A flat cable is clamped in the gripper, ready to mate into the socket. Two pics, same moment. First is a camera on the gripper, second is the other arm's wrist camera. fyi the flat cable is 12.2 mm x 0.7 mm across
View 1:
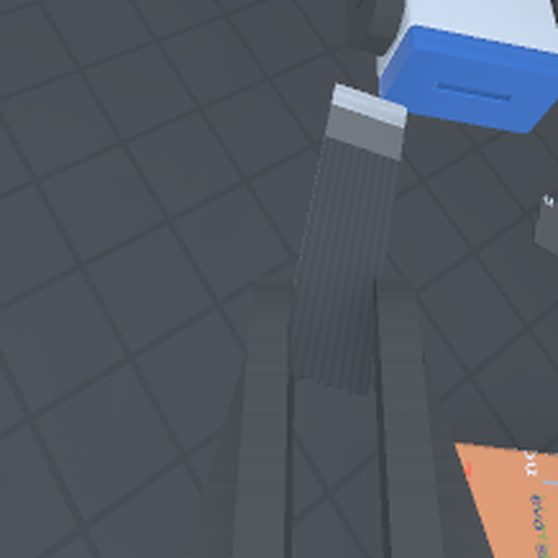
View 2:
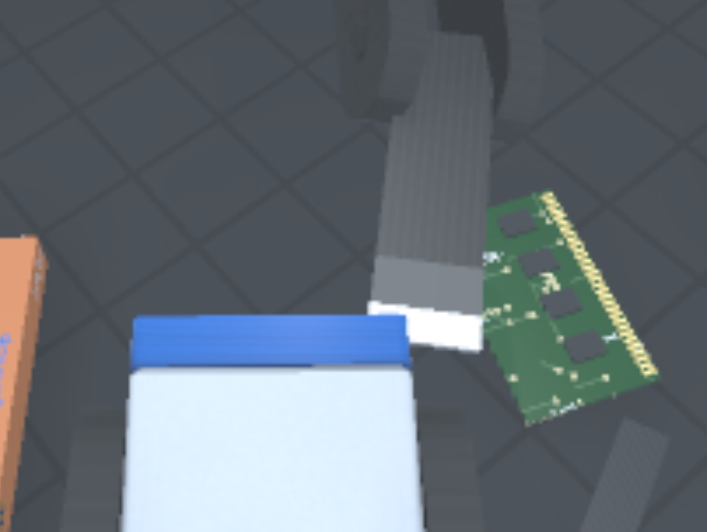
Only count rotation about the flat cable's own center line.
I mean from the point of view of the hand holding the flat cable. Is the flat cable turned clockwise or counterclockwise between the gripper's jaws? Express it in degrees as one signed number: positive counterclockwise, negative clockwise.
-19.4

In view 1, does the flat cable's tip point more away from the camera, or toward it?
Away

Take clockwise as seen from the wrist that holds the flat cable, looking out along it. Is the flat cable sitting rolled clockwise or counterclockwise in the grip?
Clockwise
